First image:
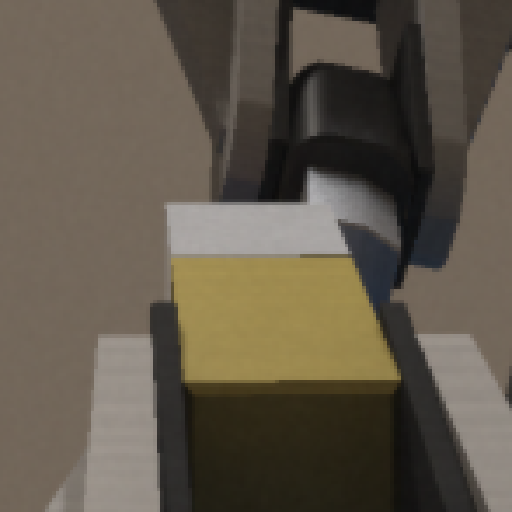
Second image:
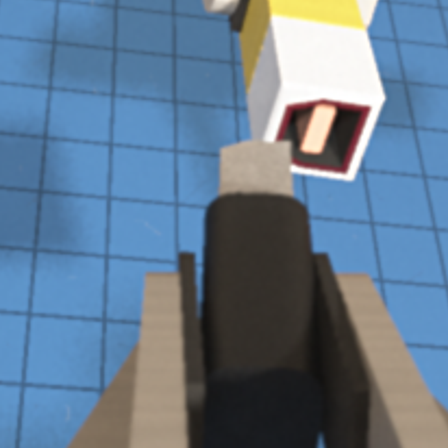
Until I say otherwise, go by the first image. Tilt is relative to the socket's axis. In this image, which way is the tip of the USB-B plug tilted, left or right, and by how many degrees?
Left, 6 degrees
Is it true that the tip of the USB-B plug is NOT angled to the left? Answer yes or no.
no
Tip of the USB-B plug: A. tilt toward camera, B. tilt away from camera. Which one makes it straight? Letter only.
A
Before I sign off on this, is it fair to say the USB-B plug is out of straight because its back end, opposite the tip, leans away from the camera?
No
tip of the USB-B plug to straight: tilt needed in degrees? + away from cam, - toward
-3°
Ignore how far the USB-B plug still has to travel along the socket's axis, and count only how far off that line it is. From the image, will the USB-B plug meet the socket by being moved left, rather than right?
Yes
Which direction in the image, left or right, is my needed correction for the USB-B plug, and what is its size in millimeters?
Left, 7.2 mm
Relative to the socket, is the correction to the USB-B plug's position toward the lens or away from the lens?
Toward the lens
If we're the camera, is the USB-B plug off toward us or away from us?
away from us
